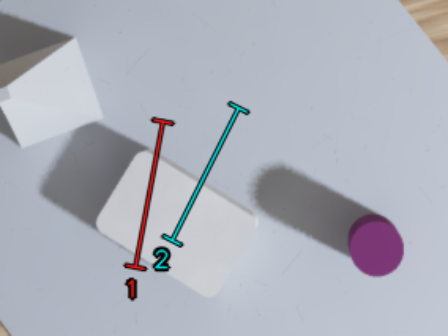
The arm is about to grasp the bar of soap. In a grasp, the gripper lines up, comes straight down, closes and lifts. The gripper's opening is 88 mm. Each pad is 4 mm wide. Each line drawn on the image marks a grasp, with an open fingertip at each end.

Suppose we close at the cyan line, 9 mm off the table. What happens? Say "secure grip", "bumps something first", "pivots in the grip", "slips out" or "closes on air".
bumps something first
